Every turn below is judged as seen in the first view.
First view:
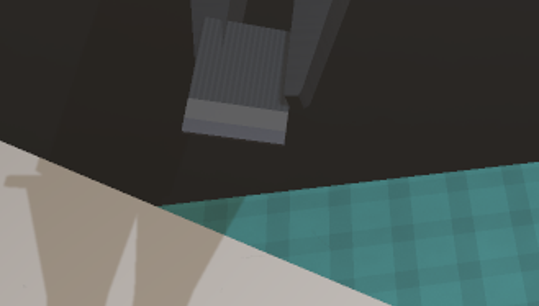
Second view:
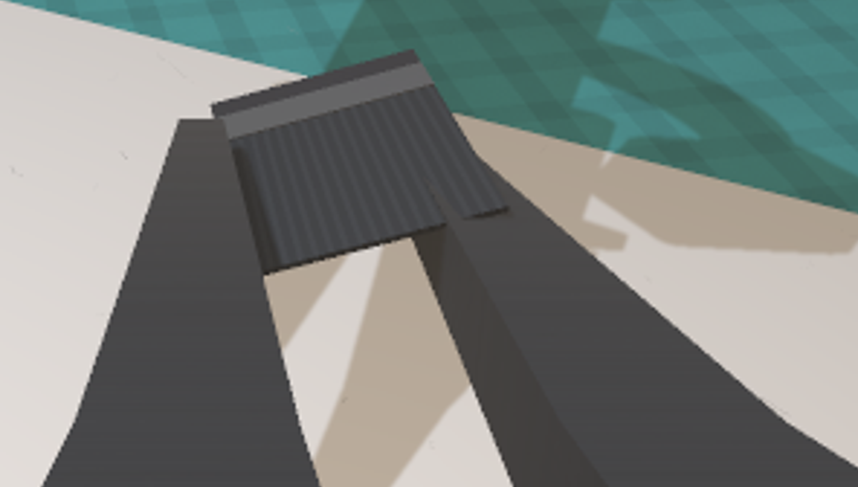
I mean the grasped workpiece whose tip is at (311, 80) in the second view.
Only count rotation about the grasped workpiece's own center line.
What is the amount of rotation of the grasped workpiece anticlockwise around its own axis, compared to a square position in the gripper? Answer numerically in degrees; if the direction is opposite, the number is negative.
-16.7
